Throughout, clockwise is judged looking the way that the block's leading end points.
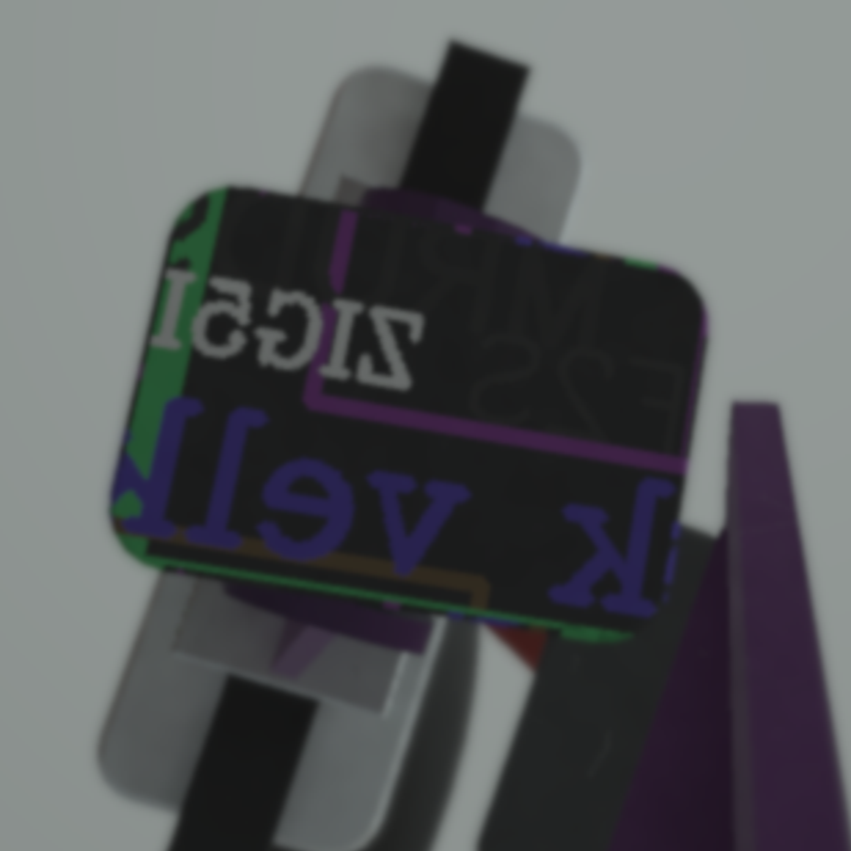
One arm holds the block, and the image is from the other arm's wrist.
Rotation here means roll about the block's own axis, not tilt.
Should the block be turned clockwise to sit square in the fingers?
no
